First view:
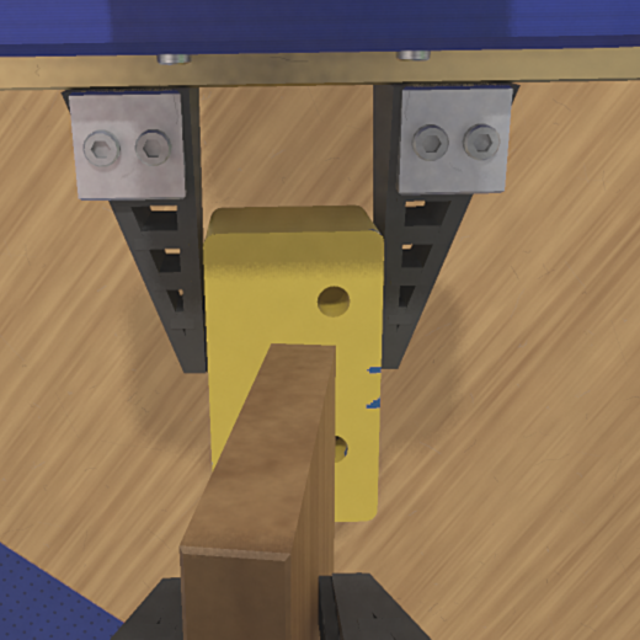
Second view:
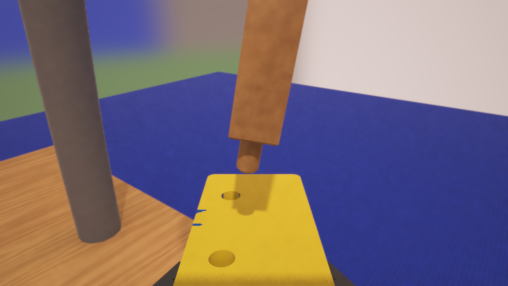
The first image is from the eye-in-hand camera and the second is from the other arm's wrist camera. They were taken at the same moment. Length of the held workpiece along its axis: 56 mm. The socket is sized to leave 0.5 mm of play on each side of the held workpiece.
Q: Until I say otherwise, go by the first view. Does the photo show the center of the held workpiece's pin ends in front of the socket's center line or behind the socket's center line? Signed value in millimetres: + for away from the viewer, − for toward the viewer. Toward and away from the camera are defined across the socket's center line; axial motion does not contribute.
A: +2.3

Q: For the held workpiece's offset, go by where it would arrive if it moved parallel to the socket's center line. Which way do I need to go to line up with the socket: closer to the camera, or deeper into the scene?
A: Closer to the camera.

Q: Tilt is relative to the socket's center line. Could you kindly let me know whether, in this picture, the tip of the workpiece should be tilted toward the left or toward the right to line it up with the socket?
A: The tip should be tilted toward the left.

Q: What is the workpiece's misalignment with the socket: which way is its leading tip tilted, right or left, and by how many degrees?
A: Right, 9 degrees

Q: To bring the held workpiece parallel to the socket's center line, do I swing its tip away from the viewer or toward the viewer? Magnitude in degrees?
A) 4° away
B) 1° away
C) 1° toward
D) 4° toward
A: D

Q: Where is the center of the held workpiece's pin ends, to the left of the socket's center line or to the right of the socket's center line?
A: Left

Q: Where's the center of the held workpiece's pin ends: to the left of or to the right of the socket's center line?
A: Left
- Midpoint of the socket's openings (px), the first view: (333, 377)
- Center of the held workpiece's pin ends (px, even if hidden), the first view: (309, 447)
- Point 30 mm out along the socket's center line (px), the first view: (353, 468)
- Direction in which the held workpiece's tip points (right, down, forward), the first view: [0.14, -0.25, 0.96]
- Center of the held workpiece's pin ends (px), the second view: (248, 145)
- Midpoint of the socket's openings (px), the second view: (227, 221)
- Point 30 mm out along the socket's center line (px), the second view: (223, 94)
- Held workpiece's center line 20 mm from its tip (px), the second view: (263, 55)
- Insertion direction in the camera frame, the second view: [0.00, 0.95, 0.32]
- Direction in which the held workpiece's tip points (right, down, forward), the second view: [-0.16, 0.92, 0.35]
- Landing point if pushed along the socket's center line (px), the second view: (248, 214)
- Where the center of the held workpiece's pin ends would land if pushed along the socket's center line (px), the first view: (302, 396)
